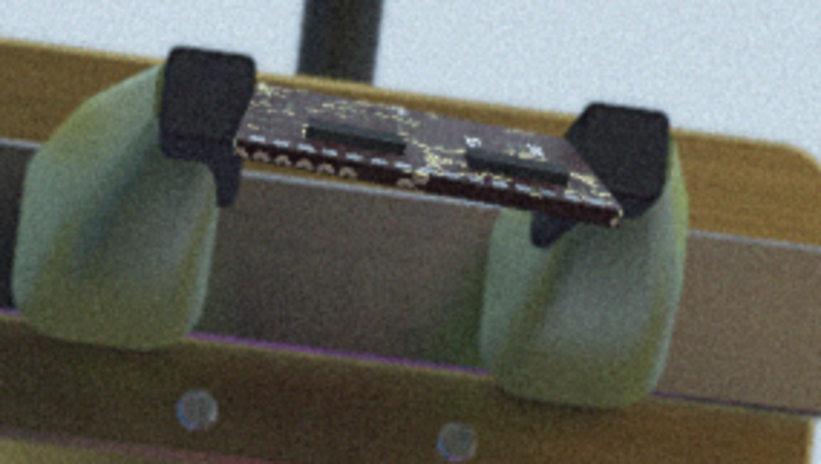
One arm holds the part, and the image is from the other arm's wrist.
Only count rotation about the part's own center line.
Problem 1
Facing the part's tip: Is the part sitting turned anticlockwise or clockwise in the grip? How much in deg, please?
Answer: 3 deg clockwise

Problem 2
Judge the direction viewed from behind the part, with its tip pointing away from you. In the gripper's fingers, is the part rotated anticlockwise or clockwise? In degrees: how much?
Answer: 3 deg anticlockwise

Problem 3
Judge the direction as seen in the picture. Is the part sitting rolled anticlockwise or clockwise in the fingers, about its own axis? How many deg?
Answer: 3 deg clockwise
